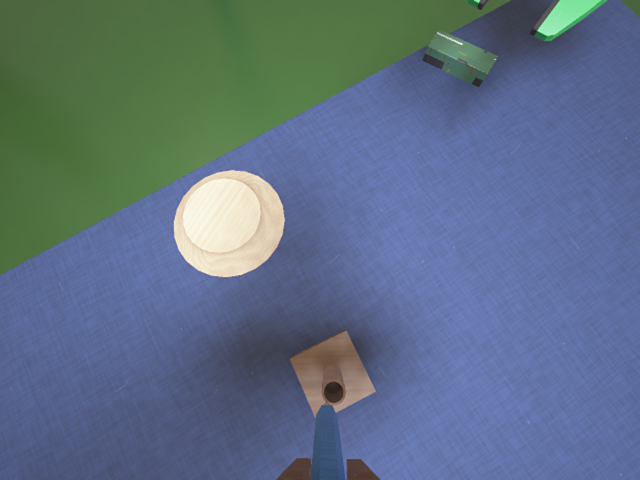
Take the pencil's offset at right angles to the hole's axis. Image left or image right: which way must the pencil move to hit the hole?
Image right
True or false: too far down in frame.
True
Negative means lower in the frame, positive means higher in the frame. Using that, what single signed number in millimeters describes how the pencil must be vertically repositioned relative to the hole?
+3 mm
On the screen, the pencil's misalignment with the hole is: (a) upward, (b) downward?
(b) downward
